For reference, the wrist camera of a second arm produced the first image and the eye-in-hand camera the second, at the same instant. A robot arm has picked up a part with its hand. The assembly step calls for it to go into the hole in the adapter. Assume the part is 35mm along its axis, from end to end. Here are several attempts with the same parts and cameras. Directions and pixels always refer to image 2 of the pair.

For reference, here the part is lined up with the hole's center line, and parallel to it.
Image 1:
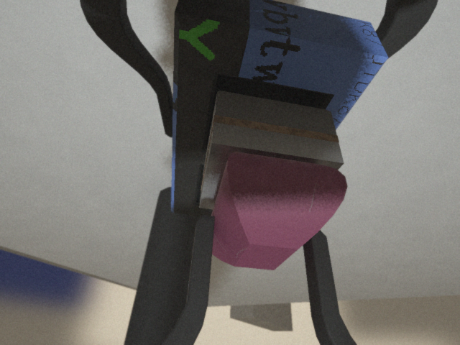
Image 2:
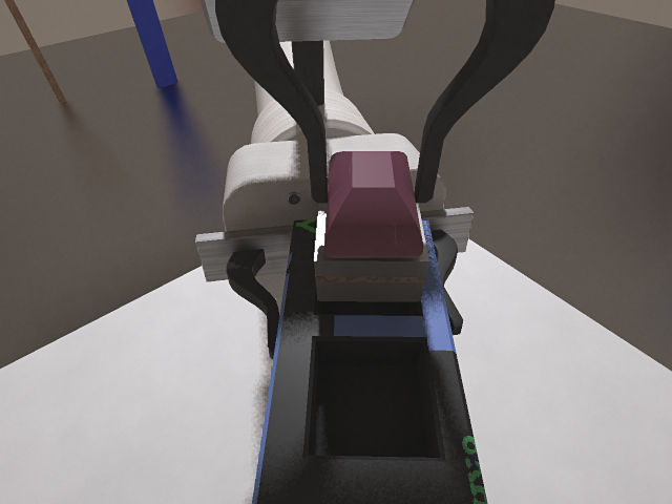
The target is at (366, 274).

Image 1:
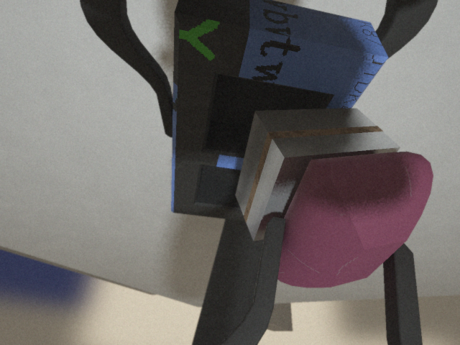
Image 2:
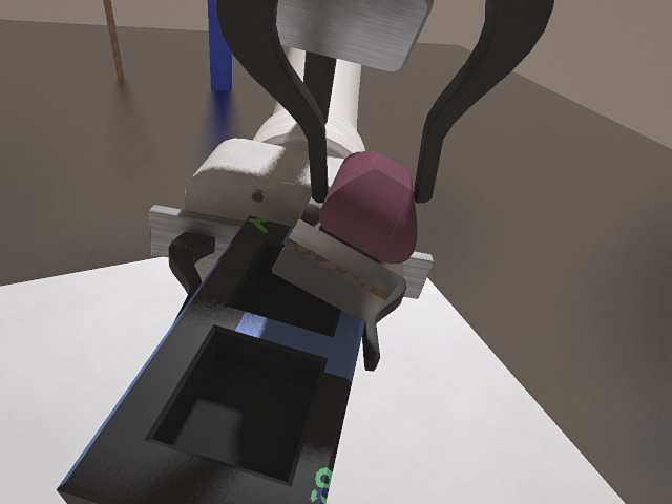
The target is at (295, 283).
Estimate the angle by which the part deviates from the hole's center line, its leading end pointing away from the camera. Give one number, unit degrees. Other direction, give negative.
-10
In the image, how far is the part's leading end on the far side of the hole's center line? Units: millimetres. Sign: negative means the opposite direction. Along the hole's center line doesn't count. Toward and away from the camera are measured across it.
-0.9
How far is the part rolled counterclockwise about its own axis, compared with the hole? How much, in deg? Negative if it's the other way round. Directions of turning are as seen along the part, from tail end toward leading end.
1
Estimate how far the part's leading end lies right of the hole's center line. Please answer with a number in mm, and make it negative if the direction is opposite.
8.5
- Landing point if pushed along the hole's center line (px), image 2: (323, 290)

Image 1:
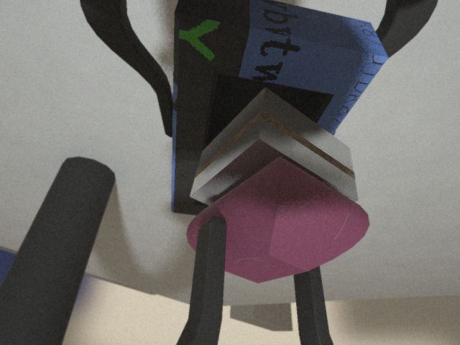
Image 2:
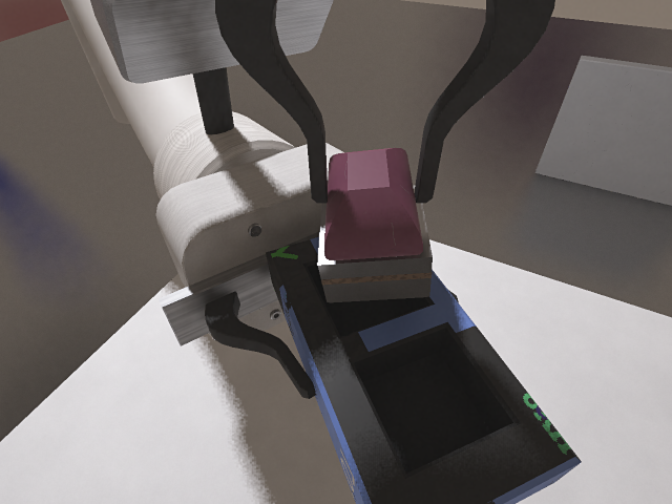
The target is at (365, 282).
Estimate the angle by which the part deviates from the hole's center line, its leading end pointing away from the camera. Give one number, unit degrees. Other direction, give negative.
2
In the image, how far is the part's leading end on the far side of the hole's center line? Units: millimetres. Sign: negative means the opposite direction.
2.0
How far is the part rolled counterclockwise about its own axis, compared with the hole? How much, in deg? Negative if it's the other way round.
-23
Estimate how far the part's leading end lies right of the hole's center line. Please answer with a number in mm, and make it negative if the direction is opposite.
2.7
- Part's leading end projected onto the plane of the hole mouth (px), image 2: (374, 278)

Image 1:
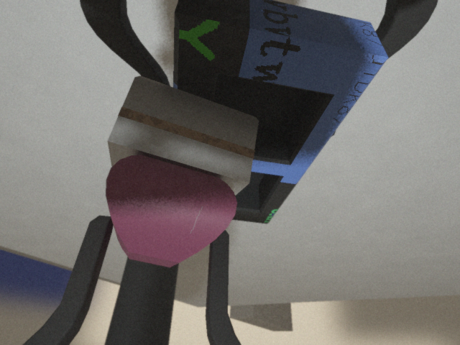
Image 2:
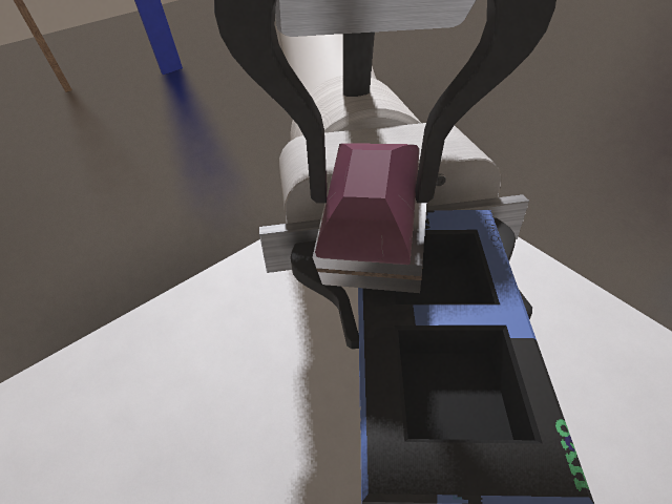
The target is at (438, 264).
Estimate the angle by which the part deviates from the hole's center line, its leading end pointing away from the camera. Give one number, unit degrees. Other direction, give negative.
11
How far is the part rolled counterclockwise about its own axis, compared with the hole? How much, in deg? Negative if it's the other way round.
-9
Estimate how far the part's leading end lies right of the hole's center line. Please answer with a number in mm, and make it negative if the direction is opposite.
-19.8
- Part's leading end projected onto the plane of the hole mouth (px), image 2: (375, 262)

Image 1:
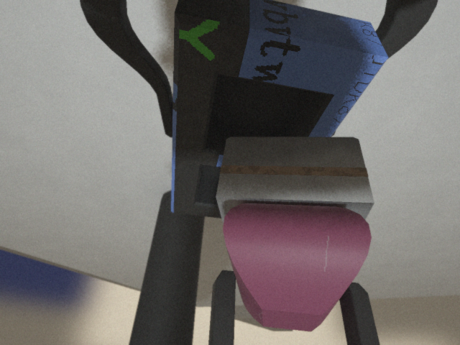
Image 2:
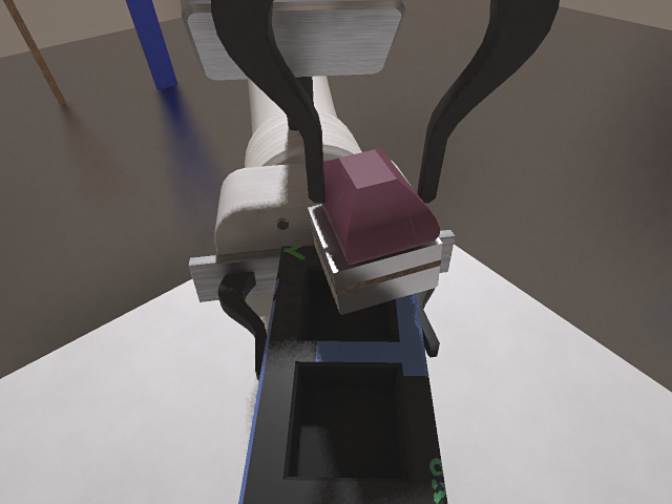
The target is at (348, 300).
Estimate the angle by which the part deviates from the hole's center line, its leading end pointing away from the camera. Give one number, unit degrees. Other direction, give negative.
-2
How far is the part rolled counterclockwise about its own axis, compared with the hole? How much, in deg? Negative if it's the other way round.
17
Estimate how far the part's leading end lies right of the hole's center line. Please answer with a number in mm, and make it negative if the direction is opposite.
7.2
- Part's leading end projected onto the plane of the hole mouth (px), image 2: (370, 300)
